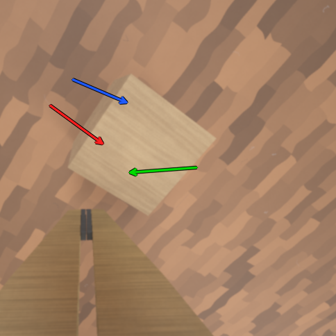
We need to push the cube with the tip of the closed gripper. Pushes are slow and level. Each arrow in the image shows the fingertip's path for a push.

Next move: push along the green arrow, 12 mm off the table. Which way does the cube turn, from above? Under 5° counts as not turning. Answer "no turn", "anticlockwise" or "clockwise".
clockwise
